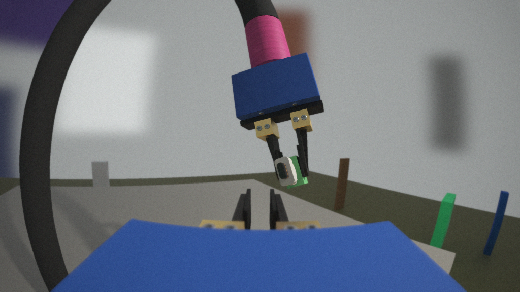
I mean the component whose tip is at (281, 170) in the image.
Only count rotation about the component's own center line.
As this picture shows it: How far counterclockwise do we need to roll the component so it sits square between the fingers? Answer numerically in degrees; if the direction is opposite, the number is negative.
-6.3
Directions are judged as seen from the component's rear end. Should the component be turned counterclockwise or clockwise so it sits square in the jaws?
Counterclockwise
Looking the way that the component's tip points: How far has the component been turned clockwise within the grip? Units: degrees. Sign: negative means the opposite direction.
6.3
